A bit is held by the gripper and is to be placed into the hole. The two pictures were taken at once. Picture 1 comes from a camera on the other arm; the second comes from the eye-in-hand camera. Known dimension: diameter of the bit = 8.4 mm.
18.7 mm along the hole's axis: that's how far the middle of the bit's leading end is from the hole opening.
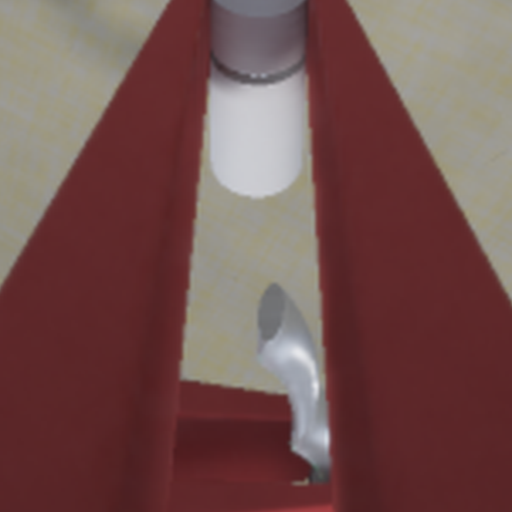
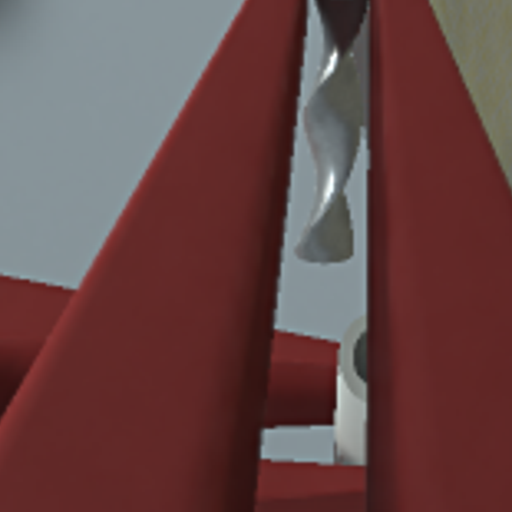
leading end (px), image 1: (271, 311)
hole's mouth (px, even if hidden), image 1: (256, 157)
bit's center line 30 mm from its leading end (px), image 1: (318, 439)
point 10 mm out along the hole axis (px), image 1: (255, 208)
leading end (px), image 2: (324, 252)
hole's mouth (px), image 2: (382, 356)
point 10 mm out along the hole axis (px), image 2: (385, 315)
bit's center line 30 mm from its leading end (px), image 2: (336, 57)
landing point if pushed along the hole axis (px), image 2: (321, 332)
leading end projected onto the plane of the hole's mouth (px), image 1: (273, 215)
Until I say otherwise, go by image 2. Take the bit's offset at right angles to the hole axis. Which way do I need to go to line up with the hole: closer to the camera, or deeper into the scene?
Closer to the camera.
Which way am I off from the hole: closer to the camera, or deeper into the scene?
Deeper into the scene.
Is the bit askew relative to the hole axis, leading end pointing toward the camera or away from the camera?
toward
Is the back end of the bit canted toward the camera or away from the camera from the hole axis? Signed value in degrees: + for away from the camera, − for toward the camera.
+15.0
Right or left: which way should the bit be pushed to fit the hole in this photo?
It should be pushed to the right.
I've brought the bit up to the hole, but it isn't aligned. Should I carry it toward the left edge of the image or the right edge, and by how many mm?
The right edge, 9.2 mm
